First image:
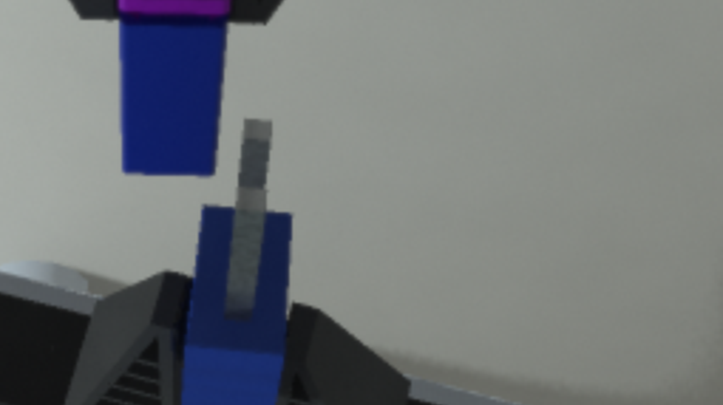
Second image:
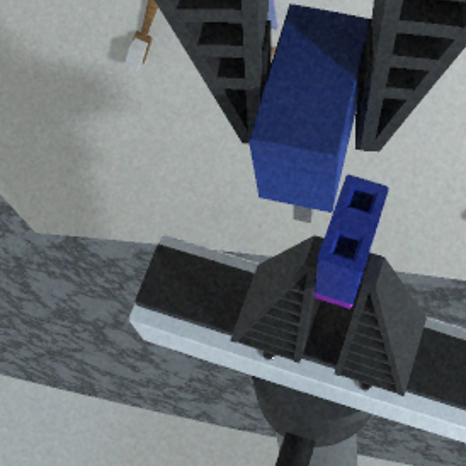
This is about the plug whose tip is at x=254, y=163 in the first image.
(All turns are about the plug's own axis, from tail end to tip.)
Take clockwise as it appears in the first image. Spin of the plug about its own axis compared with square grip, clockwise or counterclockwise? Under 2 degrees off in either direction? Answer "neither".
Counterclockwise

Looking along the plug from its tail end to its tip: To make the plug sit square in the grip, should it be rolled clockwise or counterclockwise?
Counterclockwise
